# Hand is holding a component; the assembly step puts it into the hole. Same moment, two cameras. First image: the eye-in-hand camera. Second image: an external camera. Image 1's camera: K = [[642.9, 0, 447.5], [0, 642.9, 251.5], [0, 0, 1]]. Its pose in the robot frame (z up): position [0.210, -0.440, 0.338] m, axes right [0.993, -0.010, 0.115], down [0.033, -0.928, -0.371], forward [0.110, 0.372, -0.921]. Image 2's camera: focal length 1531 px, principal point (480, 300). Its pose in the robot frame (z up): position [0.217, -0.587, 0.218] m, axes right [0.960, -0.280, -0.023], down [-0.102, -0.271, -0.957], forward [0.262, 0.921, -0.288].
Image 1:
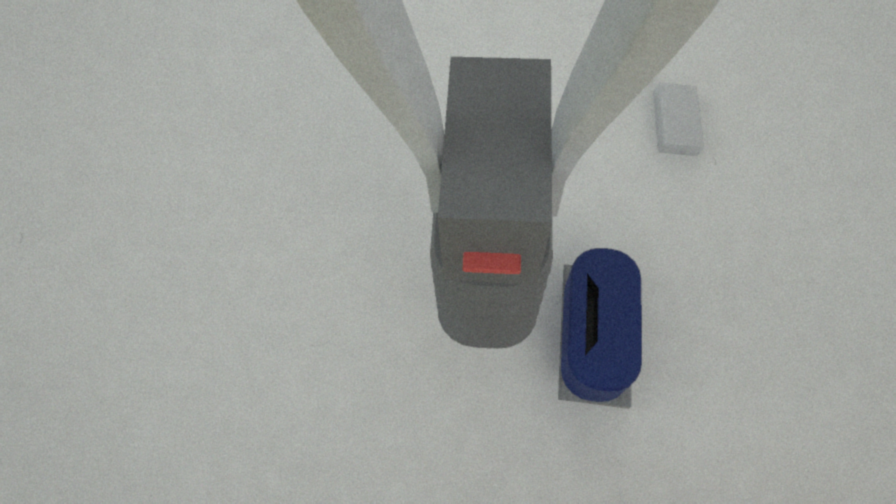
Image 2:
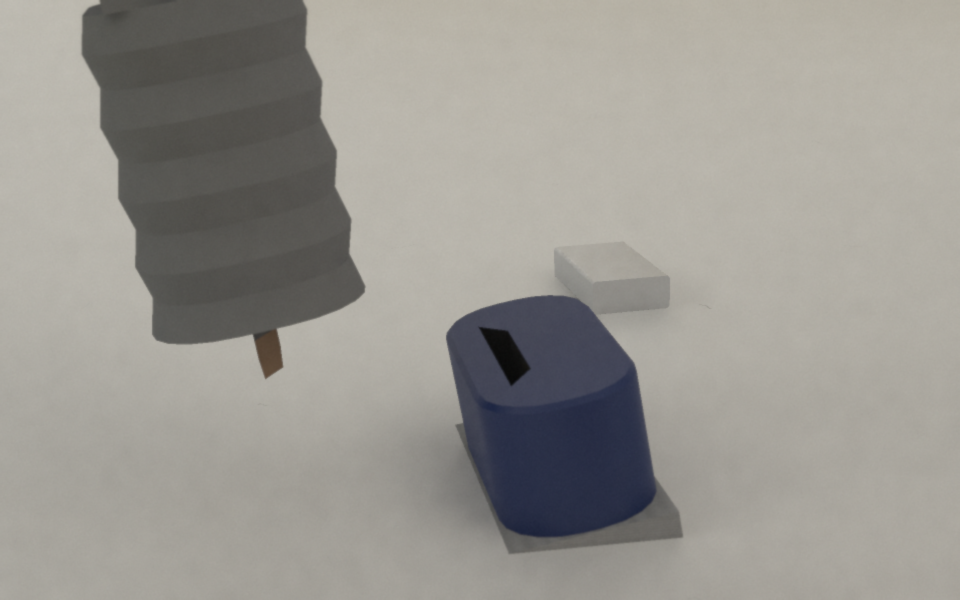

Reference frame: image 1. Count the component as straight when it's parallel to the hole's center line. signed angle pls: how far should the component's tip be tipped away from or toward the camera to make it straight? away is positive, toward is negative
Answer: +2°
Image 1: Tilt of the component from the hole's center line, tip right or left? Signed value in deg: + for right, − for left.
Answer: 0
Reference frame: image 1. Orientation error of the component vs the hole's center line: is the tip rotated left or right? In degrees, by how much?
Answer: 0 deg
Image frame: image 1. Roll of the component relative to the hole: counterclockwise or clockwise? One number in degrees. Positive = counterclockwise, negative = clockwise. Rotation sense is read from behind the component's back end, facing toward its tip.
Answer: 3
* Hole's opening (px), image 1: (592, 313)
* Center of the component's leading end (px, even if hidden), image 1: (487, 289)
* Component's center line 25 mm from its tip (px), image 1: (489, 256)
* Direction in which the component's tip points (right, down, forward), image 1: [0.03, 0.42, 0.91]
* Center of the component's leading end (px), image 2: (269, 355)
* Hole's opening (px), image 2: (506, 351)
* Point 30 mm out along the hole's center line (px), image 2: (468, 156)
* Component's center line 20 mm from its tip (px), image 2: (239, 224)
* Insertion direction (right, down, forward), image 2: [0.18, 0.93, 0.31]
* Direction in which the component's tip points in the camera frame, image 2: [0.18, 0.95, 0.27]
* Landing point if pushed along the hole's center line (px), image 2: (280, 398)
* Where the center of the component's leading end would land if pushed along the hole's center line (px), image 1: (487, 296)
